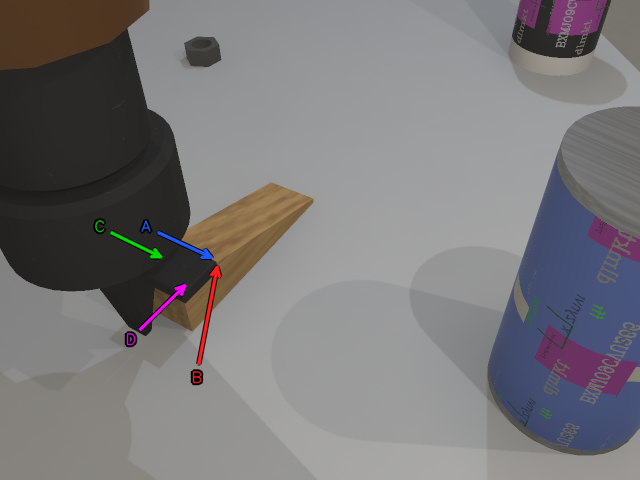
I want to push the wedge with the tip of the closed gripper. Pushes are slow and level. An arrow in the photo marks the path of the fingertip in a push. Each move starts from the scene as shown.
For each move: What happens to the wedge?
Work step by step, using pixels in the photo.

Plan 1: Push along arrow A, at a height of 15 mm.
Center of mass: [216, 253]
Path: [159, 232] to [210, 257]
Looking along the push, its line passes 7 mm right of the center of mass.
Pushing on the right turns it counterclockwise.
Answer: It slides, and turns counterclockwise by about 20° (seen from above).

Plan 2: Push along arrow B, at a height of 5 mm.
Center of mass: [216, 253]
Path: [198, 363] to [217, 267]
The line of the push goes through the center of mass.
The fingertip meets that side 59° from head-on, so it slides along it, and the force ends up left of the center of mass.
That turns it clockwise.
Answer: It slides, and turns clockwise by about 10° (seen from above).
